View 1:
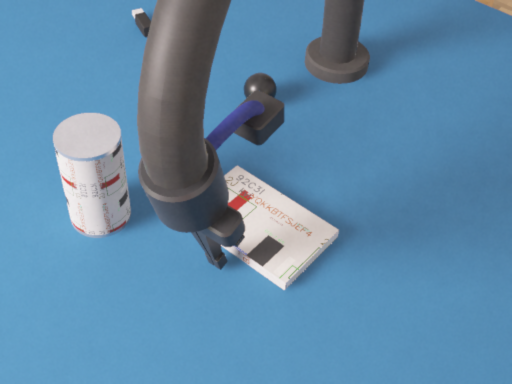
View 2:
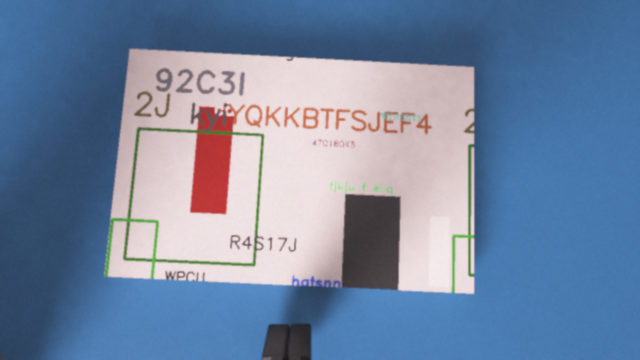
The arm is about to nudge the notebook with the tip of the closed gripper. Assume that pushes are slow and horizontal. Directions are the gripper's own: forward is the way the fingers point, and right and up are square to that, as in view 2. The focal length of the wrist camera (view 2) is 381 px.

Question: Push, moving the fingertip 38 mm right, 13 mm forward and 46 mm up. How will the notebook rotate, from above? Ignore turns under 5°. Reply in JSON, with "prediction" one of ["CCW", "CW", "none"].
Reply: {"prediction": "CCW"}
